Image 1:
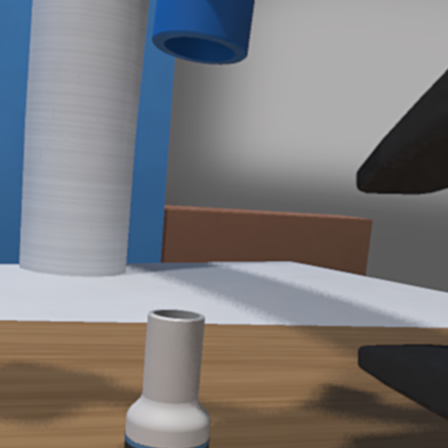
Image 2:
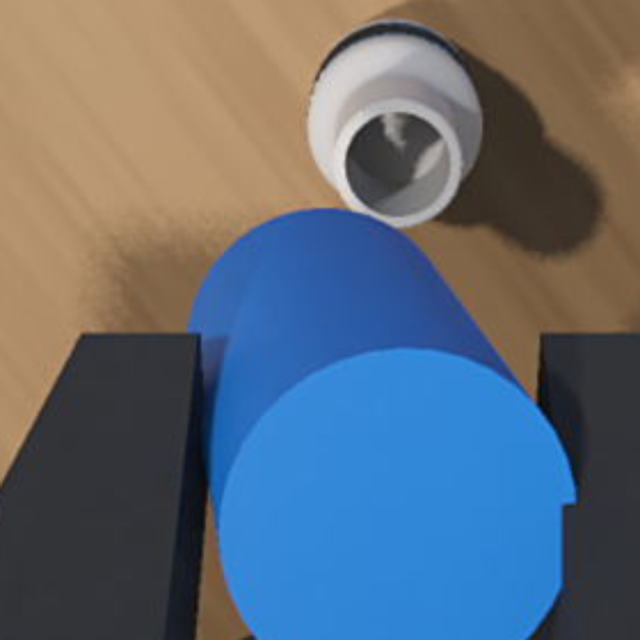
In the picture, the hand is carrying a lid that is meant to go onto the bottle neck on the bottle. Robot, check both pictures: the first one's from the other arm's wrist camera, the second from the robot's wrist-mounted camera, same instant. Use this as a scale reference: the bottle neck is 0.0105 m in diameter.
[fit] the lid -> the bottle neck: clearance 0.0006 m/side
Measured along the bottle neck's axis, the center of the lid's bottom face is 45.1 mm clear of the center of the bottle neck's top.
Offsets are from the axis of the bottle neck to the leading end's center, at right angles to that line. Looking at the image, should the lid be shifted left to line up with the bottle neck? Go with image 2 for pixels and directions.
No
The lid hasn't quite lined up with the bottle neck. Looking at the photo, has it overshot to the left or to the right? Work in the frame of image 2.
It has overshot to the left.
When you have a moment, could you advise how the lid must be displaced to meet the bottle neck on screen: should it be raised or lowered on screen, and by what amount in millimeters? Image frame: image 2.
Raised, 2.4 mm
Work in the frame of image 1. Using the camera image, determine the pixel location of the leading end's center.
[199, 49]
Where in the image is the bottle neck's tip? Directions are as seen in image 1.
[176, 314]
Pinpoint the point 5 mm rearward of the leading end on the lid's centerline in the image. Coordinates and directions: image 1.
[203, 18]
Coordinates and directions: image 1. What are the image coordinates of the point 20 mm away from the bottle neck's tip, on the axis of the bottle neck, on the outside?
[185, 203]
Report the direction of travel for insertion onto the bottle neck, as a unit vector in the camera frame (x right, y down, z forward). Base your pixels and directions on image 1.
[-0.09, 0.97, 0.20]
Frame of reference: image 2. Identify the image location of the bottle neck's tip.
[397, 164]
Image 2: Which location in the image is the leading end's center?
[320, 339]
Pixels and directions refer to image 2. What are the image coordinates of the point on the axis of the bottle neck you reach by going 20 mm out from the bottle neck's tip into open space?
[400, 213]
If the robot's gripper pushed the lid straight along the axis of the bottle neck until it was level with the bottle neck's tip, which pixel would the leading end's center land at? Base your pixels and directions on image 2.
[335, 193]
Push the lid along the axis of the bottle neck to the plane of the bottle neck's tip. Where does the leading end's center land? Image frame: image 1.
[178, 320]
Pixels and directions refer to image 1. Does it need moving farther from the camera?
Yes.
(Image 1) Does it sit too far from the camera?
No.
